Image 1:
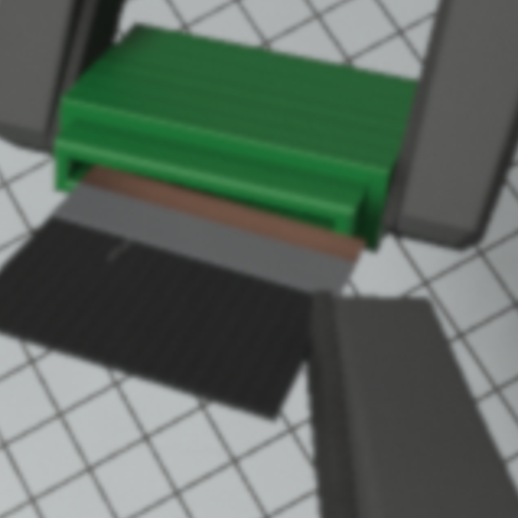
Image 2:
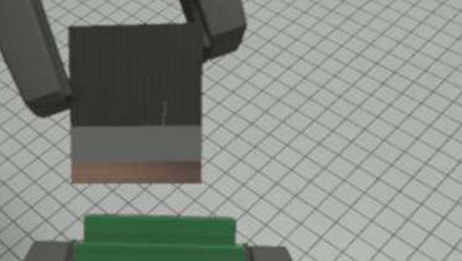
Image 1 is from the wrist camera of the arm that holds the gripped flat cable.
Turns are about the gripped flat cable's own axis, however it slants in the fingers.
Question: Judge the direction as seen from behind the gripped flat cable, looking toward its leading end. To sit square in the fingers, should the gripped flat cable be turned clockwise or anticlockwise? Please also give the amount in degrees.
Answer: 8° anticlockwise
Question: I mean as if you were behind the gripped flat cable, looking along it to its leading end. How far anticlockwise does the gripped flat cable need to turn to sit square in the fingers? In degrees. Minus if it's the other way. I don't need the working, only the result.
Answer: +8
